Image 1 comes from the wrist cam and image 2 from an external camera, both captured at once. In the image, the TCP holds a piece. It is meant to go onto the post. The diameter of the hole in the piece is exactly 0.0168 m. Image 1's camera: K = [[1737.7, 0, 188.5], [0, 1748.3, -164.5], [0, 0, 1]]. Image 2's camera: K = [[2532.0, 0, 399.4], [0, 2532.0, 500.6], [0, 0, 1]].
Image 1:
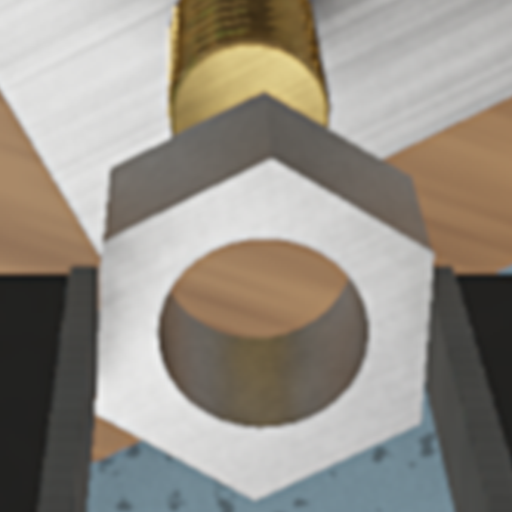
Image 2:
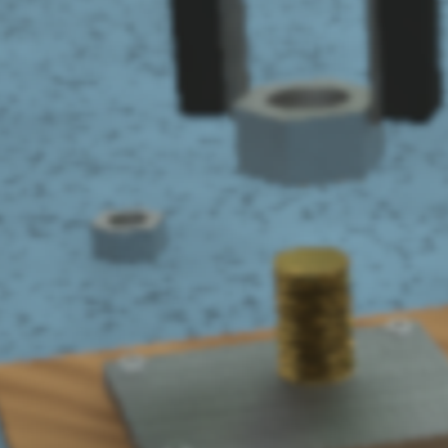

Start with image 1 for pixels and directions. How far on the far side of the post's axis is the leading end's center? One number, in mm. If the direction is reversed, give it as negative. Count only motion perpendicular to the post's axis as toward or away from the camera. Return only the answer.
4.4
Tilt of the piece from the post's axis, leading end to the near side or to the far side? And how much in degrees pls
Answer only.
0°
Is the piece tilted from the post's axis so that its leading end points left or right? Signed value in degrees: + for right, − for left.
0
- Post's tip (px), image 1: [249, 118]
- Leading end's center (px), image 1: [256, 249]
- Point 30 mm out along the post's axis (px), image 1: [262, 277]
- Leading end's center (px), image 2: [311, 166]
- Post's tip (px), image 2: [310, 257]
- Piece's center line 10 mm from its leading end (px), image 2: [309, 116]
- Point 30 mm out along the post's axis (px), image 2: [302, 108]
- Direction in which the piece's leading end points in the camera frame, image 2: [0.04, 0.91, 0.42]
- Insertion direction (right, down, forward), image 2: [0.04, 0.91, 0.42]
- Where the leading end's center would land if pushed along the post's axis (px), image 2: [316, 250]
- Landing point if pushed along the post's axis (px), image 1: [249, 161]
